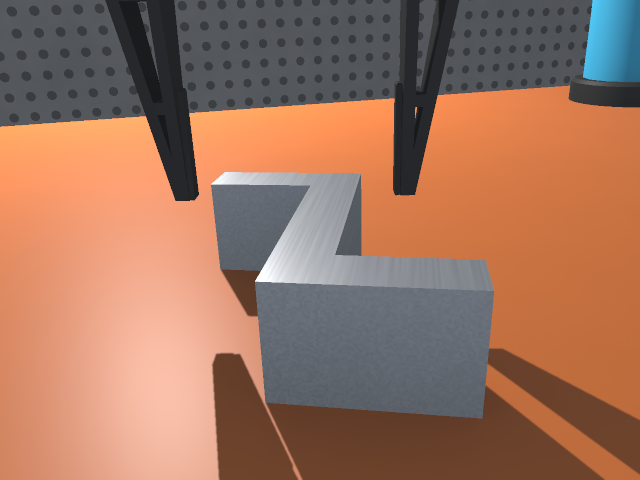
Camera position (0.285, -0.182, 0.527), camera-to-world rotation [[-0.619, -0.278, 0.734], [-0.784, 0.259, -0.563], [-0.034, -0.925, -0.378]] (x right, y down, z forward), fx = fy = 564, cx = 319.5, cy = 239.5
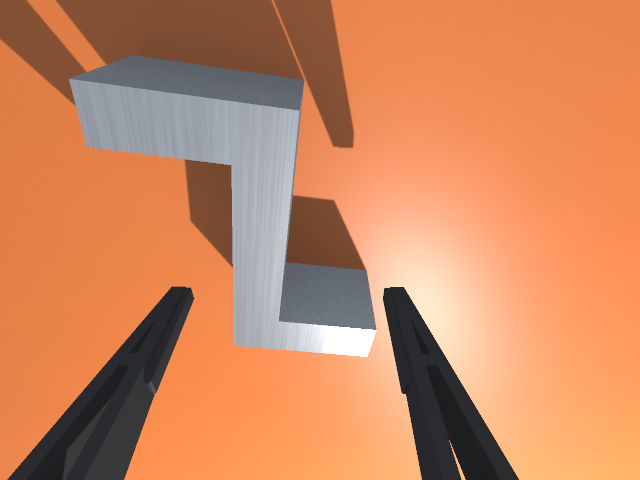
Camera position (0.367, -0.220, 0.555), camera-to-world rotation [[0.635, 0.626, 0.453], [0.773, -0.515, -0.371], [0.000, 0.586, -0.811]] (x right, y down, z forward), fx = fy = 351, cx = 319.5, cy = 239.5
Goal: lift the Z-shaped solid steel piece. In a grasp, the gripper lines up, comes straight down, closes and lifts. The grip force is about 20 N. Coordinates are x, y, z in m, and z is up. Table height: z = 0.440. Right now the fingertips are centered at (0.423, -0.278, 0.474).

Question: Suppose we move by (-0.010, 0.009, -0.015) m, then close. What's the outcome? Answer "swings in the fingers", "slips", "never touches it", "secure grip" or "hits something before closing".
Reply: secure grip

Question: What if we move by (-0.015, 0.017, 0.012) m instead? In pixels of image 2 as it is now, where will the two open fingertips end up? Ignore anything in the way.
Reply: (176, 264) and (414, 264)

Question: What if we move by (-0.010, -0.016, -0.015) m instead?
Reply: (153, 267) and (324, 267)

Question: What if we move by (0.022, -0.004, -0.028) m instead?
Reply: (249, 279) and (395, 279)

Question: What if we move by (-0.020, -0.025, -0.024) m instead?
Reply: (127, 248) and (288, 248)

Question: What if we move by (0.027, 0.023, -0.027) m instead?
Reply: (305, 255) and (459, 255)

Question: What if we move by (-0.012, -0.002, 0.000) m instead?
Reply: (156, 273) and (355, 274)
